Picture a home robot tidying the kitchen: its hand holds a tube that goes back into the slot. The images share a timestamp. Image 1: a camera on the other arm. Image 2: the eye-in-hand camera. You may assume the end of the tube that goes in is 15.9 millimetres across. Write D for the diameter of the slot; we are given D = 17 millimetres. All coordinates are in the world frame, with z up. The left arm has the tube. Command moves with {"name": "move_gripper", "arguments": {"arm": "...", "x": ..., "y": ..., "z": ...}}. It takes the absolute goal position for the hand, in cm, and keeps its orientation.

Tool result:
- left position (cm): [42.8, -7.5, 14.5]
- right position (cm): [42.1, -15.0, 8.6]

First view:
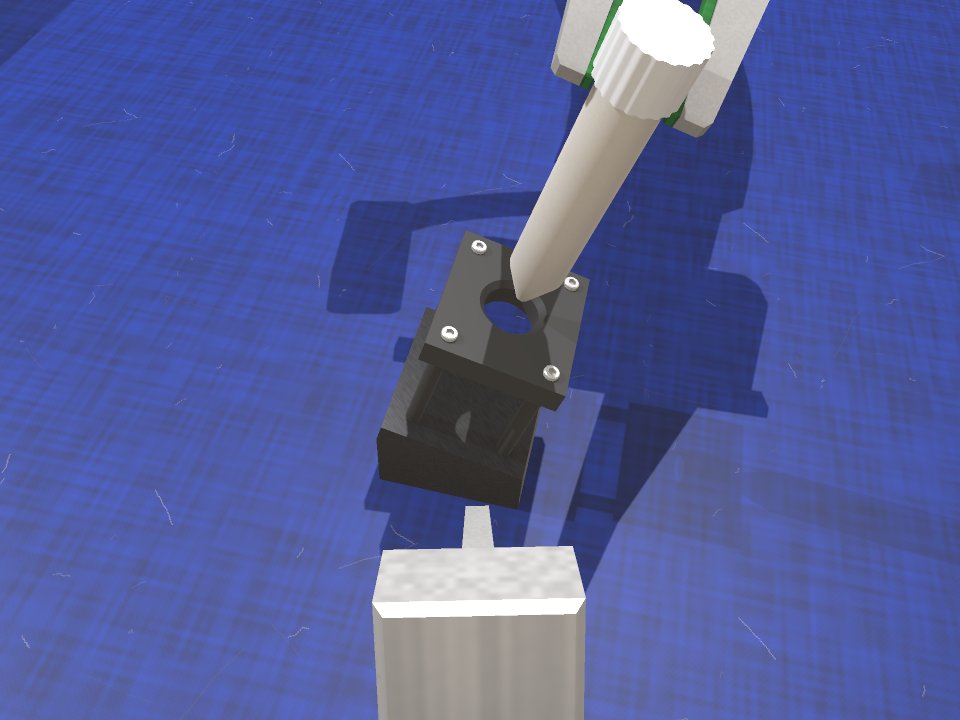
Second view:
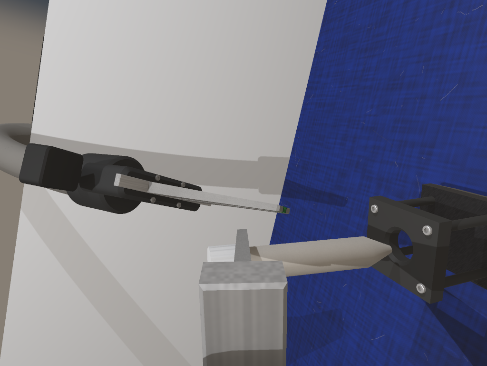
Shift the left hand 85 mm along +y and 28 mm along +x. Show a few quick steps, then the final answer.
Now at [42.8, -7.5, 14.5]
Move by [2.8, 8.5, 0.0]
x: 42.8 + 2.8 = 45.6
y: -7.5 + 8.5 = 1.0
z: 14.5 + 0.0 = 14.5
Answer: {"name": "move_gripper", "arguments": {"arm": "left", "x": 45.6, "y": 1.0, "z": 14.5}}
